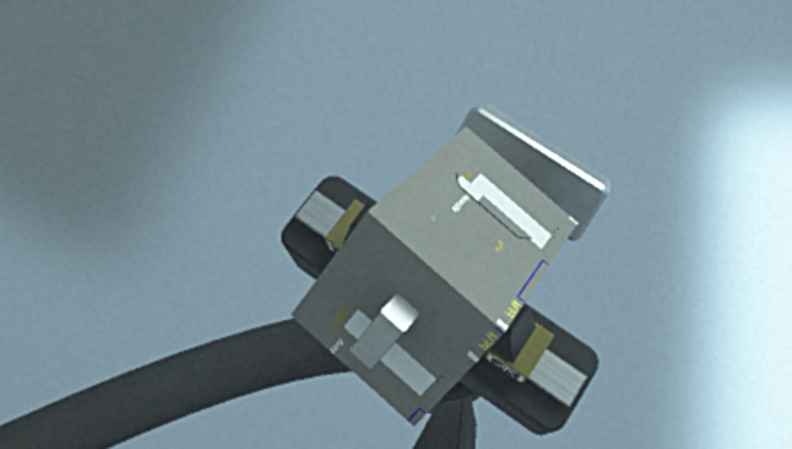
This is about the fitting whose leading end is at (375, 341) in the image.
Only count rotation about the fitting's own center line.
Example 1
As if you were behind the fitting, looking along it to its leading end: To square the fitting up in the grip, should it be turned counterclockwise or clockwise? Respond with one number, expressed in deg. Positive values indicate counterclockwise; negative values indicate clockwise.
-9

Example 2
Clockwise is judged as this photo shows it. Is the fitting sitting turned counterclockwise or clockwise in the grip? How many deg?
9 degrees clockwise

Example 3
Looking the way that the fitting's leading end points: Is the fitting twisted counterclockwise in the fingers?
Yes
